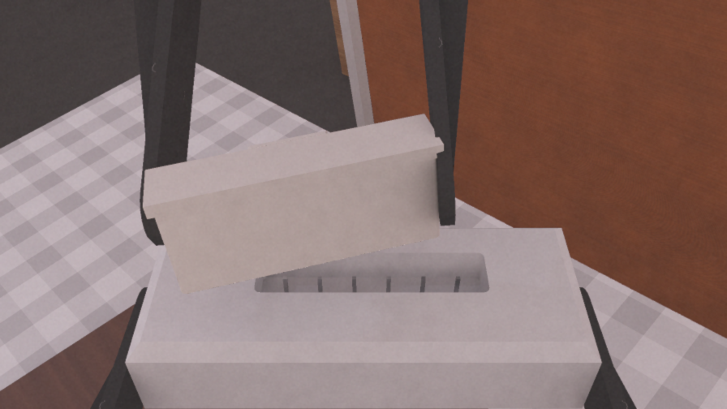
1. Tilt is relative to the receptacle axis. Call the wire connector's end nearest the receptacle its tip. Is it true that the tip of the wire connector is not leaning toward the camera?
No

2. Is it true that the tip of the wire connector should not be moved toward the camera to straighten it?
Yes

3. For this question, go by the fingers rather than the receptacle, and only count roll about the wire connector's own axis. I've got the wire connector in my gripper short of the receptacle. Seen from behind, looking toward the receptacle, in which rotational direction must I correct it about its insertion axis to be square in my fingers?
Clockwise

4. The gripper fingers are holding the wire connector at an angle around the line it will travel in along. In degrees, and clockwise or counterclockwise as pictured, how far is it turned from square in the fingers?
14 degrees, counterclockwise

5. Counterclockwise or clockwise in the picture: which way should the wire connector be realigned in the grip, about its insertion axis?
clockwise

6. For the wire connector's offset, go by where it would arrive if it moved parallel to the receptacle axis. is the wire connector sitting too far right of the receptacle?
no

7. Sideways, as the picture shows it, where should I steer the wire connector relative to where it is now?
Further right

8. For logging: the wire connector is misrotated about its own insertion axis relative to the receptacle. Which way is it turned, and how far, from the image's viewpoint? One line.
counterclockwise 13 degrees

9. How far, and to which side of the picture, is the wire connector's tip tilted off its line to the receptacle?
5° to the right

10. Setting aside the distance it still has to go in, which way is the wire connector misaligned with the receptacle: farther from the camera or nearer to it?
Nearer
